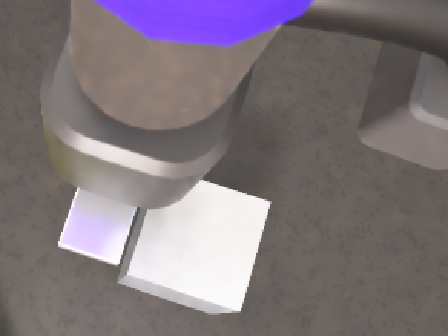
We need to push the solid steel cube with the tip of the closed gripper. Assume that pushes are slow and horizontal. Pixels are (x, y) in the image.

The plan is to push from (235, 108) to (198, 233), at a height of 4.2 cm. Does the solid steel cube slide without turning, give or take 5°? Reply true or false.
true
